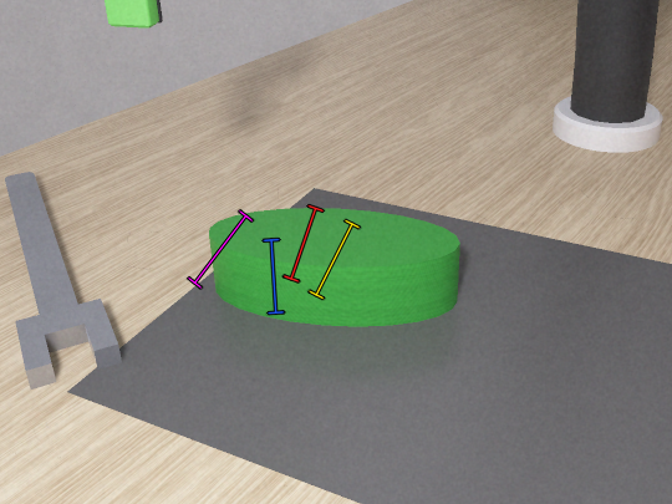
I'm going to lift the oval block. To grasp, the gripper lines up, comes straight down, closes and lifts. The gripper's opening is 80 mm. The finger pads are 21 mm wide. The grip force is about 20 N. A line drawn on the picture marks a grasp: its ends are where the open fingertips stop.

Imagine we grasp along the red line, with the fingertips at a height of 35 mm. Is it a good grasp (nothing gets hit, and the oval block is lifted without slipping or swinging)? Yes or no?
Yes
